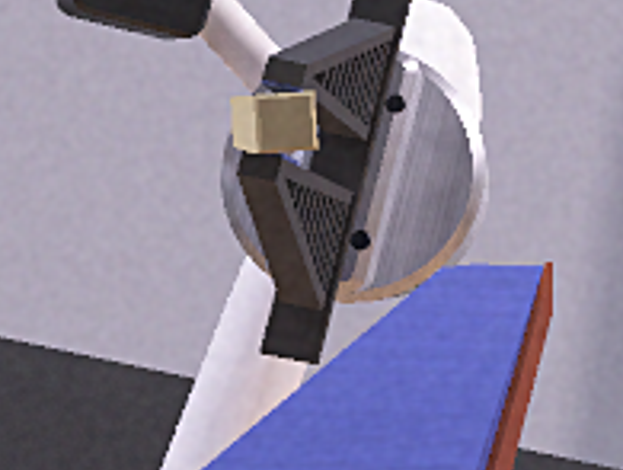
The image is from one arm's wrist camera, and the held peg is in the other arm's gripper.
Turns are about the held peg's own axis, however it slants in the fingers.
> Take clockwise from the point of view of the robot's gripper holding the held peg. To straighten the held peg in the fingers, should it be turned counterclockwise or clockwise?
Counterclockwise
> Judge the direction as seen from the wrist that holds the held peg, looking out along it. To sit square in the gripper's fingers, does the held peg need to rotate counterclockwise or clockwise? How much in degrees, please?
18° counterclockwise
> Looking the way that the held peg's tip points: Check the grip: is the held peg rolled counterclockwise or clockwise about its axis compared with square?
Clockwise
